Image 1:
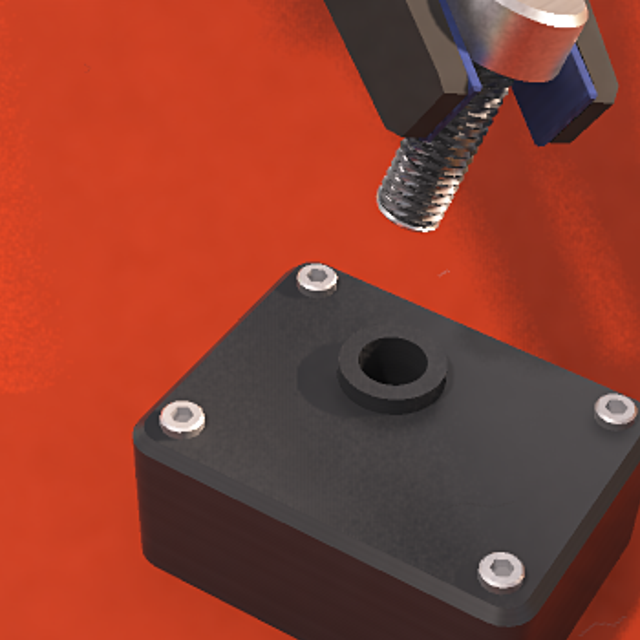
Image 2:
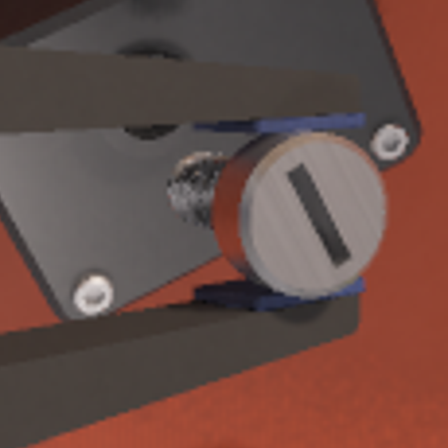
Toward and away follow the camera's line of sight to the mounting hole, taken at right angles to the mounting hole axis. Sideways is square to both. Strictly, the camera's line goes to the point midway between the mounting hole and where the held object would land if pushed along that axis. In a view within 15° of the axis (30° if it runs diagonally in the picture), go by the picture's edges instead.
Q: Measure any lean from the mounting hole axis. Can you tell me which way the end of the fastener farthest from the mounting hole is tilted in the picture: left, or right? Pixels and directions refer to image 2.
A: Right
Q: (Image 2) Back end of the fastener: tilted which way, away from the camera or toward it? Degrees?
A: Toward the camera, 14.4°
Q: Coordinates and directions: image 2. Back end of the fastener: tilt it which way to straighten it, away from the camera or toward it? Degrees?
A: Away from the camera, 14.4°
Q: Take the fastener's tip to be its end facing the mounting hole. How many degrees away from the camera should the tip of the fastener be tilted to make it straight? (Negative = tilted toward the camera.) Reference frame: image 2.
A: -14.4°
